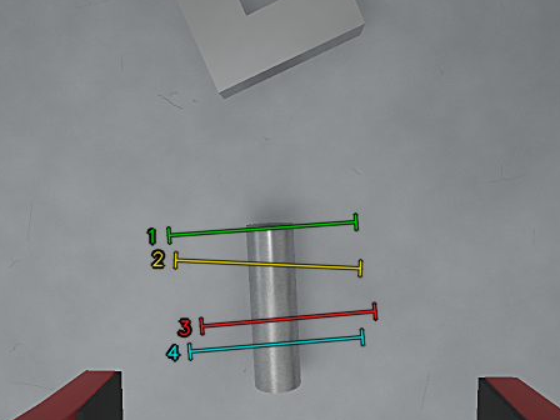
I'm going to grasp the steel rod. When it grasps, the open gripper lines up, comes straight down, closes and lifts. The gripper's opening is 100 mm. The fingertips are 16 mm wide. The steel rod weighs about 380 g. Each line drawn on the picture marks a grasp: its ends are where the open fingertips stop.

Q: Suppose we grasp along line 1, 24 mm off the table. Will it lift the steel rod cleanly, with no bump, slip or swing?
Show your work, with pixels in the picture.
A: Open fingertips: (169, 235) and (356, 222)
Way in: clear.
The fingers overlap it by 3 mm from their tips.
They meet a corner or a slope.
That's too steep for friction to hold.
Answer: No
